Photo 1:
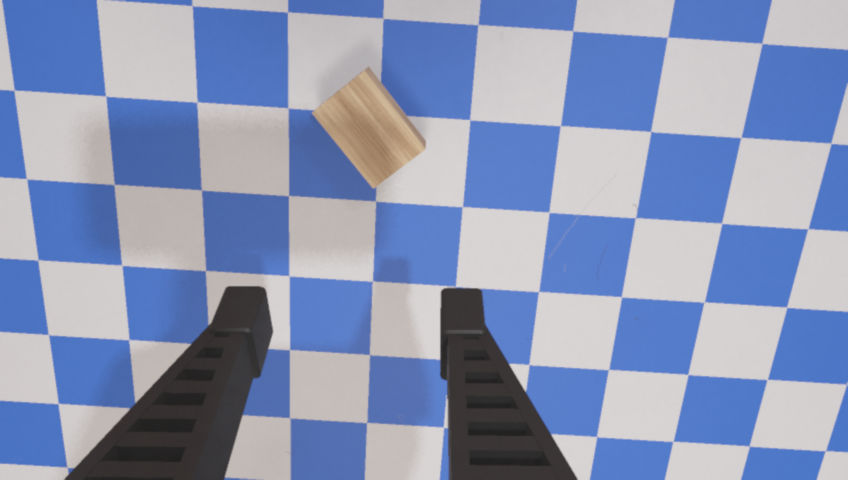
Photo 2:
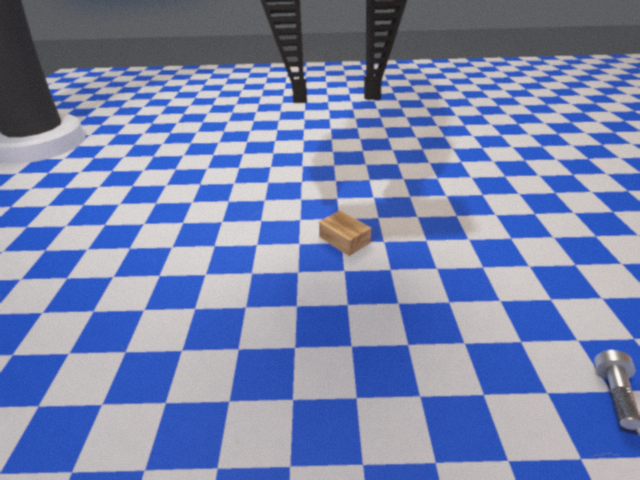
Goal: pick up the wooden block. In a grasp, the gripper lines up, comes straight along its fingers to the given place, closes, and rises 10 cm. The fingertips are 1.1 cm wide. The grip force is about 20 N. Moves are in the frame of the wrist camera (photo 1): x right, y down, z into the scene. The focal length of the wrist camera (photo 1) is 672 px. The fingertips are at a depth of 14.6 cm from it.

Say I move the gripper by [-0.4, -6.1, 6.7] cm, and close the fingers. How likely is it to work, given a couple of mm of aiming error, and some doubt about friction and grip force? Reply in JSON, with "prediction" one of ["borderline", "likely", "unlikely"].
{"prediction": "likely"}

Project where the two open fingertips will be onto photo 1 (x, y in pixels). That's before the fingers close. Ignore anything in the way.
[305, 95] and [421, 95]

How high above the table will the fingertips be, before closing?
0.8 cm
